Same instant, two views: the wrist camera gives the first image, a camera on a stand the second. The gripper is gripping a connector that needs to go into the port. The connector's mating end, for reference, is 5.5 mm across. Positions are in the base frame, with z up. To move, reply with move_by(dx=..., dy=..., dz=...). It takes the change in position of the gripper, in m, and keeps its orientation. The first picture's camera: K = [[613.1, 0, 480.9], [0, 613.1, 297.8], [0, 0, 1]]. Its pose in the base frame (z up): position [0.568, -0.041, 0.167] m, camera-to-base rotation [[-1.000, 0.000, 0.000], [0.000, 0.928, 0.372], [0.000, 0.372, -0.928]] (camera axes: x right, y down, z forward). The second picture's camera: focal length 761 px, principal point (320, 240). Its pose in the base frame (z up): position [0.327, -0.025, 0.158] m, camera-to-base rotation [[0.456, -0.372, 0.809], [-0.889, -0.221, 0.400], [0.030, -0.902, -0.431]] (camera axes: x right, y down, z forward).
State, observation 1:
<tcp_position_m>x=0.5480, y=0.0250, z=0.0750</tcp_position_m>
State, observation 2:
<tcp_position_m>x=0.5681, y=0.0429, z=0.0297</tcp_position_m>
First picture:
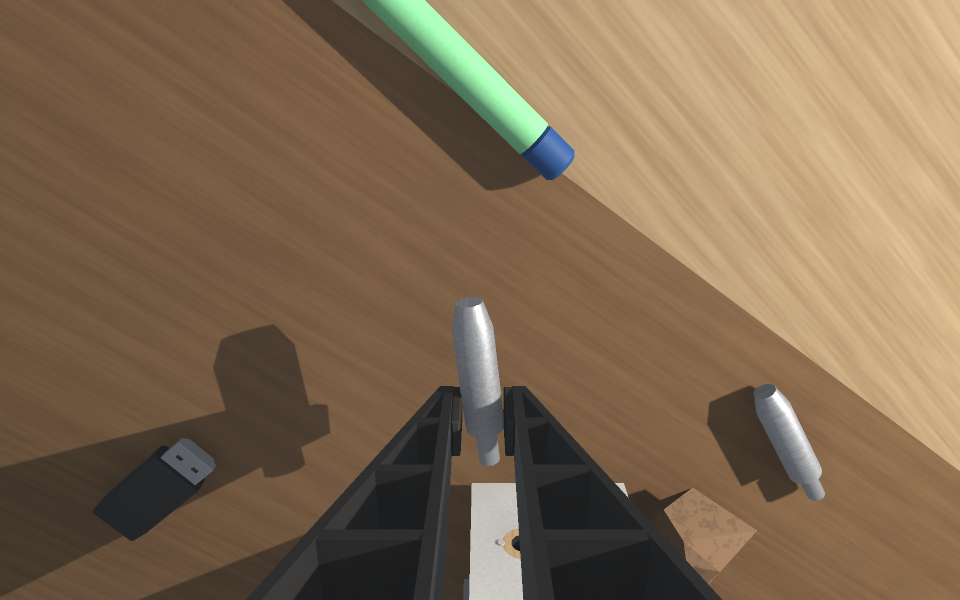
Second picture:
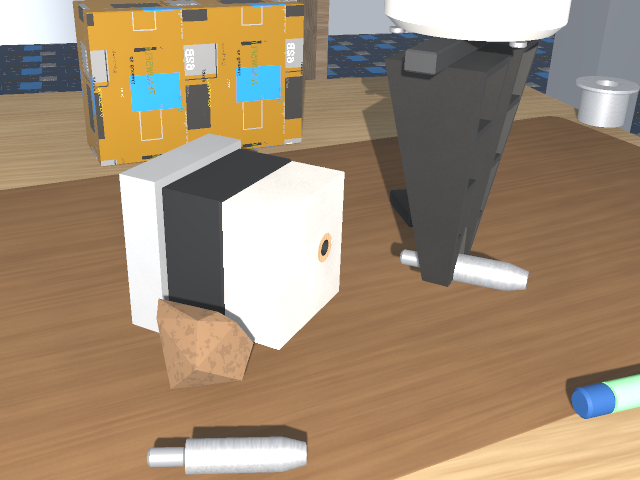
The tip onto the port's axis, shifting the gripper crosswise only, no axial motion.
move_by(dx=-0.0093, dy=0.0000, dz=0.0006)
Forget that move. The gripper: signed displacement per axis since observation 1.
x=0.0201, y=0.0179, z=-0.0453
